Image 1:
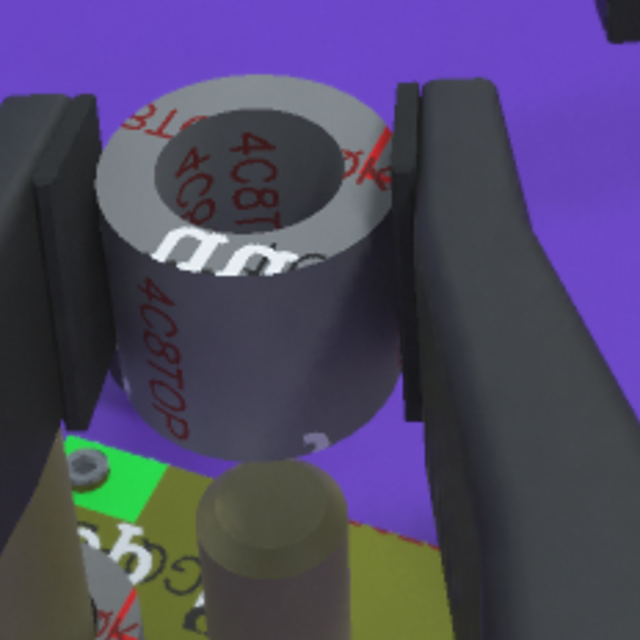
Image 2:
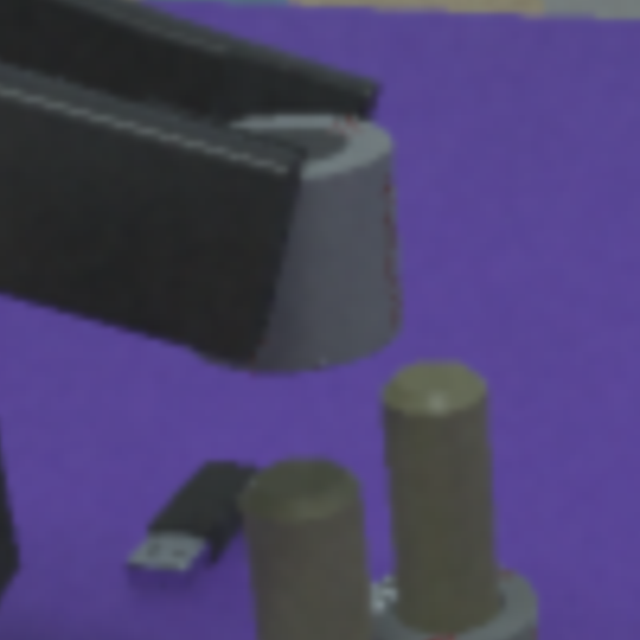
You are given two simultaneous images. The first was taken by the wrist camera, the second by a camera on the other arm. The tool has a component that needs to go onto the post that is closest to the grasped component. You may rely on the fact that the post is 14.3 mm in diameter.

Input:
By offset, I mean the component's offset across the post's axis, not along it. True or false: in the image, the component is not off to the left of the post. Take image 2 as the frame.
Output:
True
